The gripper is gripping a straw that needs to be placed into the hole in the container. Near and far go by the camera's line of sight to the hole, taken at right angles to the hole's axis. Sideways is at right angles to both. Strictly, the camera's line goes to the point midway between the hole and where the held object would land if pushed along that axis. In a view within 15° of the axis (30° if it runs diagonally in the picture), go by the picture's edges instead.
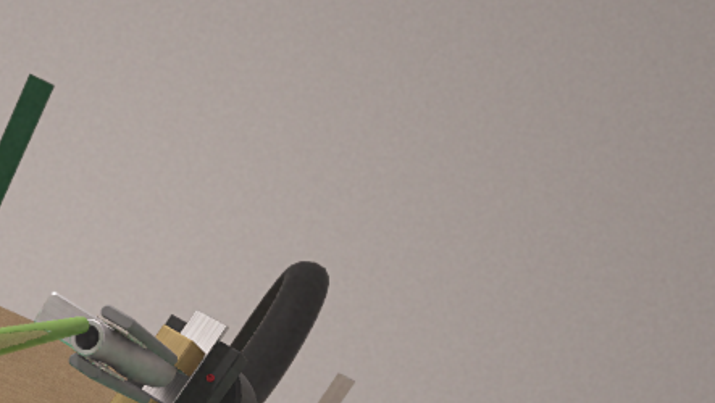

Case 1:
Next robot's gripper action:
Swing the straw's rear end 7° toward the top of the picture and 18° to the far side, pivoting on its tip. Shift the straw 3.7 mm toward the bottom of the picture. Then slide it straight in.
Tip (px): (80, 324)
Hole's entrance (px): (86, 337)
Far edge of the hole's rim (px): (76, 332)
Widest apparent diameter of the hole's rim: 27 px
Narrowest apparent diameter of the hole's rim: 24 px
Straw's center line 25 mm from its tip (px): (68, 327)
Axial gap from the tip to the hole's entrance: 10.8 mm
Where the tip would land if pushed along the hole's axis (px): (91, 329)
